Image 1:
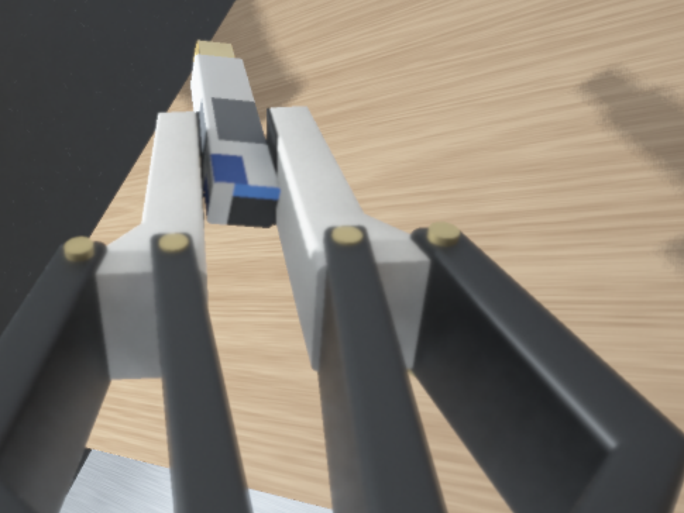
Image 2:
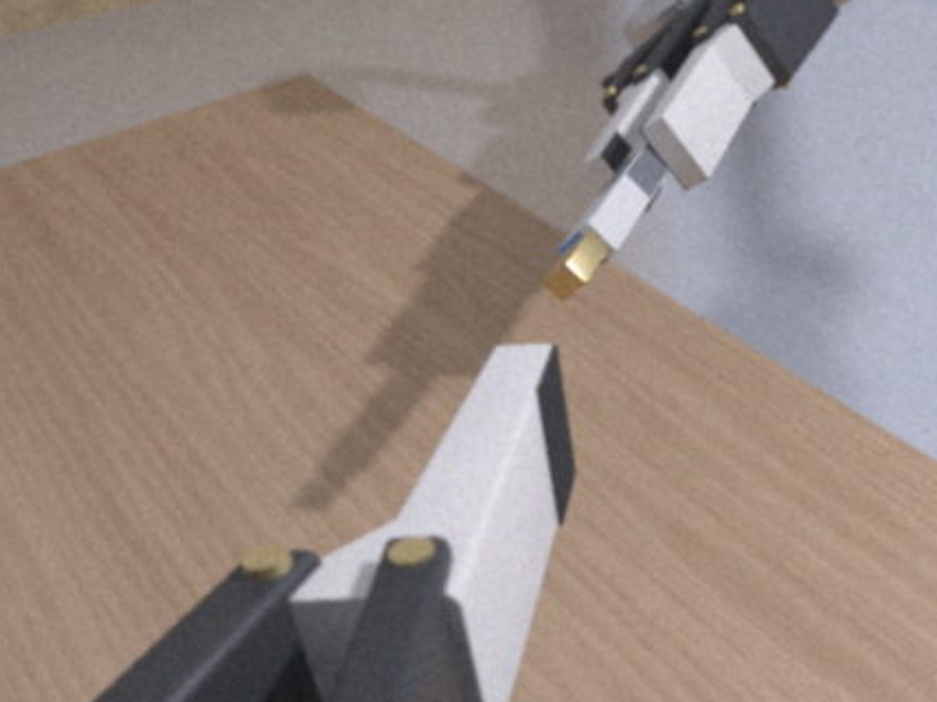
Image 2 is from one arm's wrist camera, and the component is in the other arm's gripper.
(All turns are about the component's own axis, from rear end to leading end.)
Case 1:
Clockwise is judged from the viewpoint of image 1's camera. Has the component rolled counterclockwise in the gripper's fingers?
no

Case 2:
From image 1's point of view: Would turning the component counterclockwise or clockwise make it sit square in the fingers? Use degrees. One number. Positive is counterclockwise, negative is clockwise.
10

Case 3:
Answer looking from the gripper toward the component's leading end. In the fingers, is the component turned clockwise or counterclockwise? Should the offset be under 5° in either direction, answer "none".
clockwise
